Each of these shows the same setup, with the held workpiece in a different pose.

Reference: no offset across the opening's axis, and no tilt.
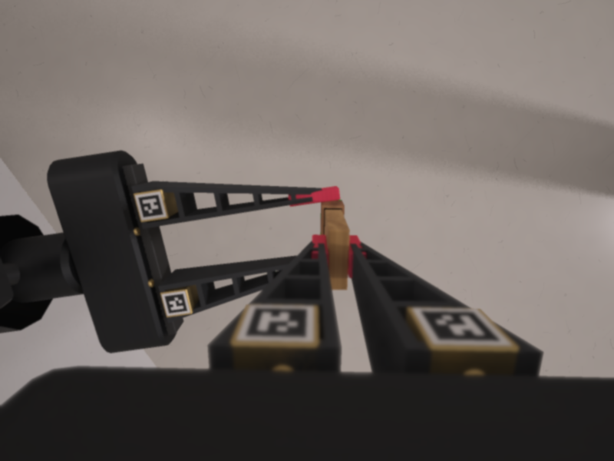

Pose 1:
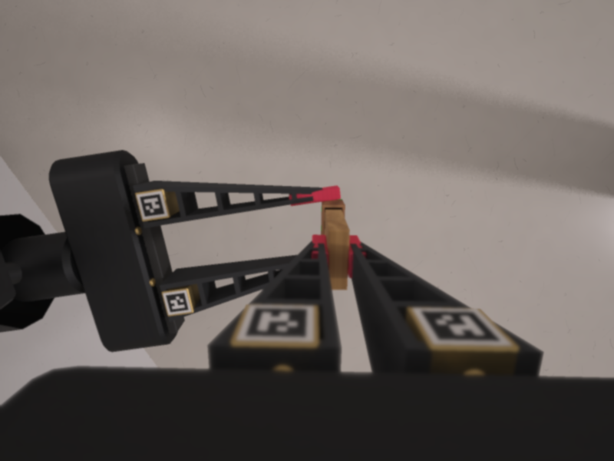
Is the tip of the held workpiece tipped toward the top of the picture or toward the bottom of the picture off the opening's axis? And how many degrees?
0°

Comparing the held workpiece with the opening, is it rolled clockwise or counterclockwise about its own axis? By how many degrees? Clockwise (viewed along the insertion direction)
0°

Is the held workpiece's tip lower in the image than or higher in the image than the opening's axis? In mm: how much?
0 mm
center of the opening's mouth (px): (333, 232)

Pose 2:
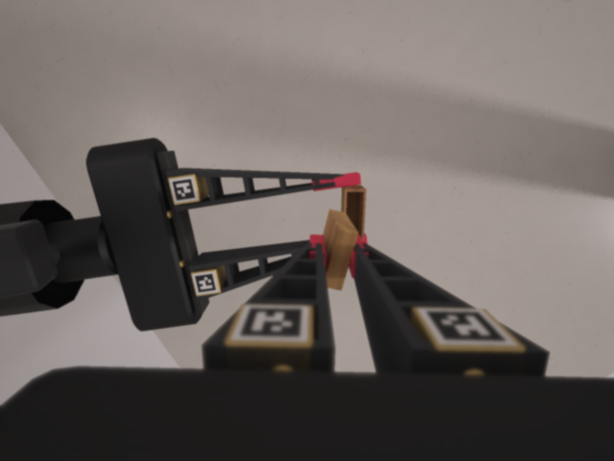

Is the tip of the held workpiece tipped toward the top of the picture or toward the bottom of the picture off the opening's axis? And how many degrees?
0°

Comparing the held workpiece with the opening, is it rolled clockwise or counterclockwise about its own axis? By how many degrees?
clockwise, 13°

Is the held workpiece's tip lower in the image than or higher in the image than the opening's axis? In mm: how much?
lower, 8 mm
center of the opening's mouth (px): (354, 215)

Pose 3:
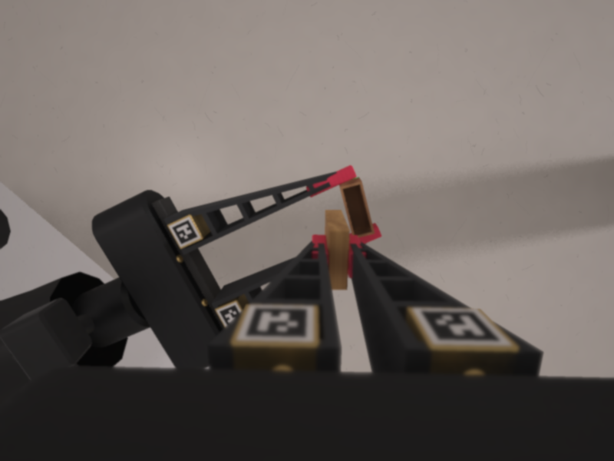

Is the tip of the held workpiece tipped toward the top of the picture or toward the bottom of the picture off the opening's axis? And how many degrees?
down, 1°

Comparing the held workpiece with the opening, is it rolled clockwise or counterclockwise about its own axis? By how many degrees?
clockwise, 17°

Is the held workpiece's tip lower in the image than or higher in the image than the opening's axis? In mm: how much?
lower, 13 mm
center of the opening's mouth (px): (357, 210)

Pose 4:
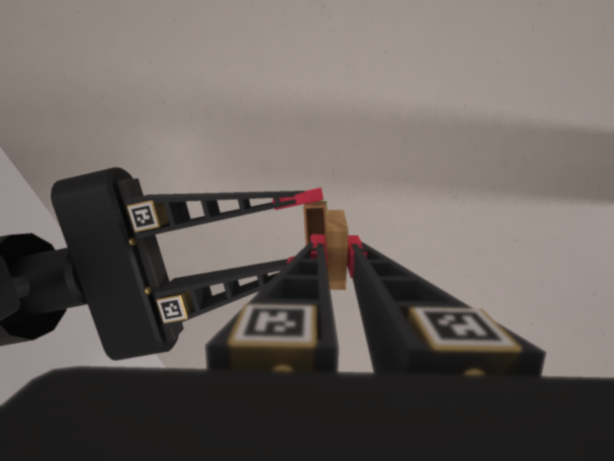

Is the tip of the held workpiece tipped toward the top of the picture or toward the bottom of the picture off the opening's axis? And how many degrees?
up, 3°

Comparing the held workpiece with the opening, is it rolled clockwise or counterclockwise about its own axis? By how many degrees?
clockwise, 4°

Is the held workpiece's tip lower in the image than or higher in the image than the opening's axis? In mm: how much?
0 mm
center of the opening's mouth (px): (315, 232)

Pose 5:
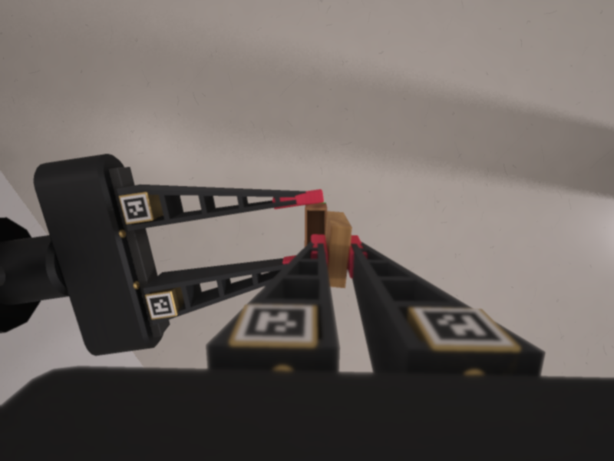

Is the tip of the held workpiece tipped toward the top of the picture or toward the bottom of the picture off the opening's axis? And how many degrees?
down, 2°

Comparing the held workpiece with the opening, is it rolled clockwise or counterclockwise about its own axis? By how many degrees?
clockwise, 4°

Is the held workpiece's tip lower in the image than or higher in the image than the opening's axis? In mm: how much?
higher, 1 mm
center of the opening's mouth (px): (315, 235)
